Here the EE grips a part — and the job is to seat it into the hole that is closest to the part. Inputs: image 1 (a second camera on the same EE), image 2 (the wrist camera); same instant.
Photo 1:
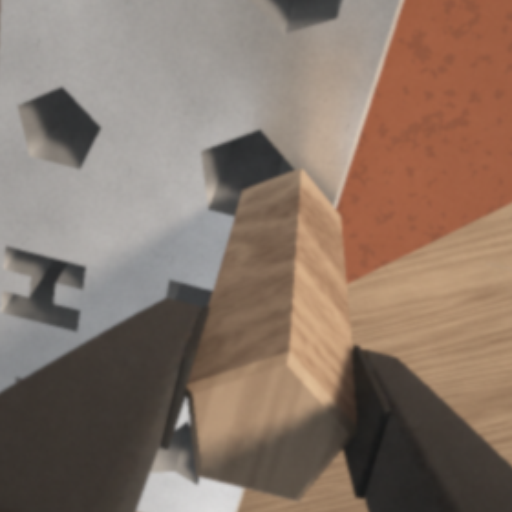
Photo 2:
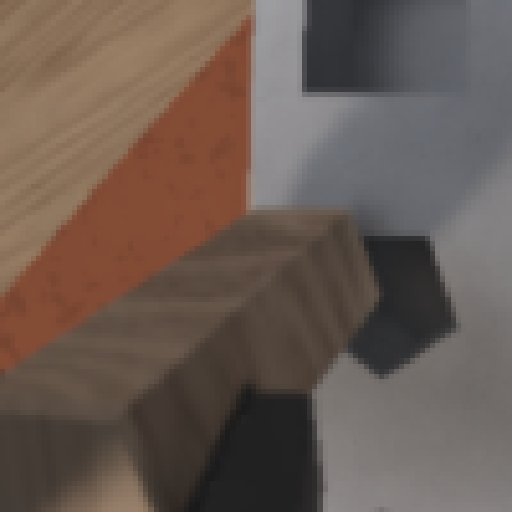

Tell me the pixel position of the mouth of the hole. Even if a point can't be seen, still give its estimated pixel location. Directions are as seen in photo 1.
(247, 179)

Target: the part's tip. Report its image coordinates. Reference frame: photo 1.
(287, 216)

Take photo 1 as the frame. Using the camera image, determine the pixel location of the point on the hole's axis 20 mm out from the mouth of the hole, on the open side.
(238, 212)

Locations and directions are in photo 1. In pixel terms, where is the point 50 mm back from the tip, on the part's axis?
(279, 292)

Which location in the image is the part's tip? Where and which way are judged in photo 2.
(307, 268)

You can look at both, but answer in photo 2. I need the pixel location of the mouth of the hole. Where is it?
(382, 300)

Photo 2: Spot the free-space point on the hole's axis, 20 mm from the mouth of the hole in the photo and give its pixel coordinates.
(360, 315)

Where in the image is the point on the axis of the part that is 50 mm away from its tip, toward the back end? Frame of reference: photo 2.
(220, 353)

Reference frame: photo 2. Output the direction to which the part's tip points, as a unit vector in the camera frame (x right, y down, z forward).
[0.07, -0.07, 0.99]

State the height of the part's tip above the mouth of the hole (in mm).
3.8 mm

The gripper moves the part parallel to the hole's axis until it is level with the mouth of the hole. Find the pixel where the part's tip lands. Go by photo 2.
(312, 267)

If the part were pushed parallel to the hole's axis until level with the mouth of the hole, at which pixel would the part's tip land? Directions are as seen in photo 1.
(288, 210)

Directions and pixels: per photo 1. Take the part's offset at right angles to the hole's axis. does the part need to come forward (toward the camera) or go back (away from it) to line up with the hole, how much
forward, 6.1 mm

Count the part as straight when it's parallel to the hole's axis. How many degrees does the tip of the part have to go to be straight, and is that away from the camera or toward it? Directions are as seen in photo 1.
8°, toward the camera

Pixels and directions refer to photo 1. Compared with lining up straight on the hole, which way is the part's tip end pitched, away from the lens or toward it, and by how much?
Away from the lens, 8°

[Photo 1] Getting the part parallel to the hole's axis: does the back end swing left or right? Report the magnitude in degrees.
Left, 1 deg

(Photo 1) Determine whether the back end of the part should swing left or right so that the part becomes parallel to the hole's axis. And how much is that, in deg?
Left, 1 deg

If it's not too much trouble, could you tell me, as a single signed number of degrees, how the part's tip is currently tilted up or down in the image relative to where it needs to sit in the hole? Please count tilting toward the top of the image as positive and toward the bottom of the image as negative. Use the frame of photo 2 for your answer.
+8°

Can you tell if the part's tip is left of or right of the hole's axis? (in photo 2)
Left
